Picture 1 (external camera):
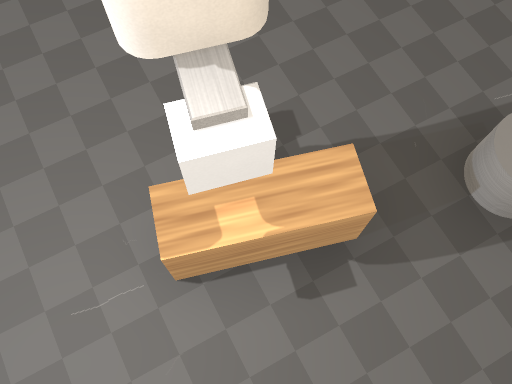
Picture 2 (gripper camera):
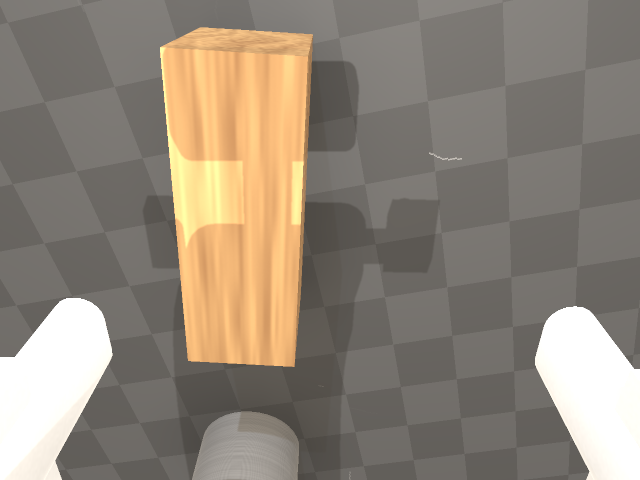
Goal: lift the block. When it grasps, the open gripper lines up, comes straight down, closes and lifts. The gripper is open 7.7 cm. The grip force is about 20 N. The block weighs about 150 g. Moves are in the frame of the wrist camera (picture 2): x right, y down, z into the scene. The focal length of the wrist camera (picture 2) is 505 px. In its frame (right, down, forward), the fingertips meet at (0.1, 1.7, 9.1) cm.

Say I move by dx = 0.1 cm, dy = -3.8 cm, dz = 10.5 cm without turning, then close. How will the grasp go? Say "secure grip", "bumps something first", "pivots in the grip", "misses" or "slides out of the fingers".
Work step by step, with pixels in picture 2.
Open fingertips: (223, 185) and (422, 188)
Their height above the table: 2.0 cm
Way in: a finger hits the block at (191, 202).
Answer: bumps something first
